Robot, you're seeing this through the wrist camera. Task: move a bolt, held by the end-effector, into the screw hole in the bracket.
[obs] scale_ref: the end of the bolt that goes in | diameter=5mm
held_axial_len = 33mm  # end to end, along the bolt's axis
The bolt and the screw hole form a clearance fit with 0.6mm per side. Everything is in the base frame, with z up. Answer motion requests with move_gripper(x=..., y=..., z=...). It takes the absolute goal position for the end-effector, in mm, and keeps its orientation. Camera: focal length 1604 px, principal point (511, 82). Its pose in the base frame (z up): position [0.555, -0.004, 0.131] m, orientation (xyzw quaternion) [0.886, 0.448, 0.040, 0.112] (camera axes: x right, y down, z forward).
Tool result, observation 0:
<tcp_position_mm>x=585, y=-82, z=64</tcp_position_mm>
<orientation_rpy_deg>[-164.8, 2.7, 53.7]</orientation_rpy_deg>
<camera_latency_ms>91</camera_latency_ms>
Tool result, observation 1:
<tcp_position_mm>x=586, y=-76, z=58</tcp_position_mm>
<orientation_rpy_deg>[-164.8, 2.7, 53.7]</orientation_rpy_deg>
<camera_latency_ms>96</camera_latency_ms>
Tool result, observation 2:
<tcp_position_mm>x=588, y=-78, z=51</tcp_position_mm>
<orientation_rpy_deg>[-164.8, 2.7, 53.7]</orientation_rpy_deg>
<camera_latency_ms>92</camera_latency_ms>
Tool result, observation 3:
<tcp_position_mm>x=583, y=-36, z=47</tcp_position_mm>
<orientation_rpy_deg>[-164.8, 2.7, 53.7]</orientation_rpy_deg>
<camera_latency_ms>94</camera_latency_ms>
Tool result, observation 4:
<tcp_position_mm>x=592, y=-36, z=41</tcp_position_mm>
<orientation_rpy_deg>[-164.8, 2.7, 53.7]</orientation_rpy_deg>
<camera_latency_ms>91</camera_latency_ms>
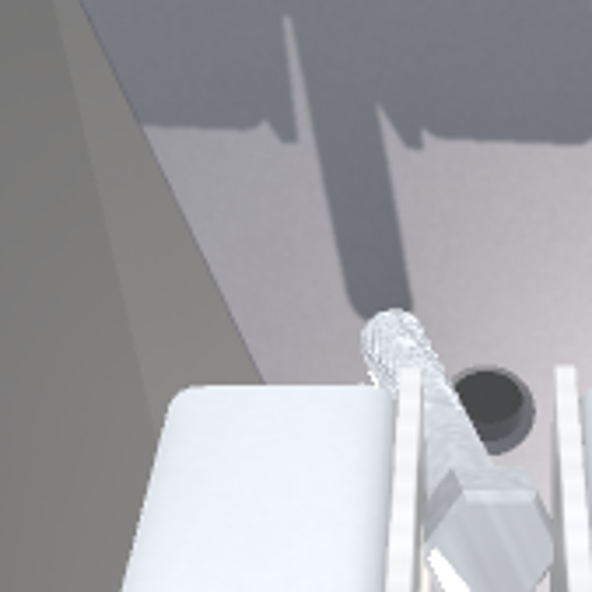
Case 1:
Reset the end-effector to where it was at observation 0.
move_gripper(x=585, y=-82, z=64)
